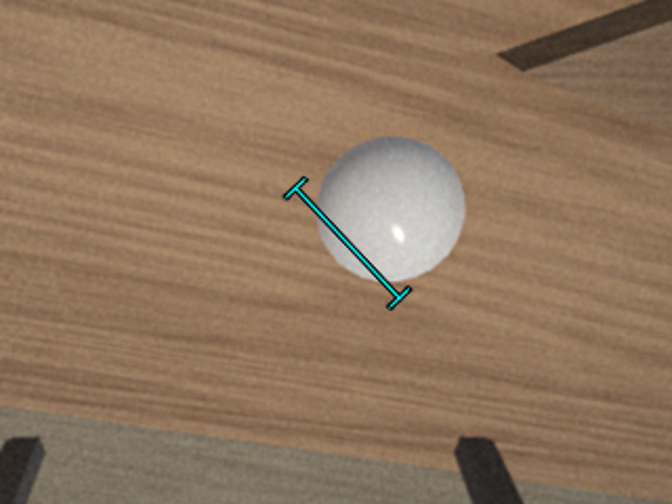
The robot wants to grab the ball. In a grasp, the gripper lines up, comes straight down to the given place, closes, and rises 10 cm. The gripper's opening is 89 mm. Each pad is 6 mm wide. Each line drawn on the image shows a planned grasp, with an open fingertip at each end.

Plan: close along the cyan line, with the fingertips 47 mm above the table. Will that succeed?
No.
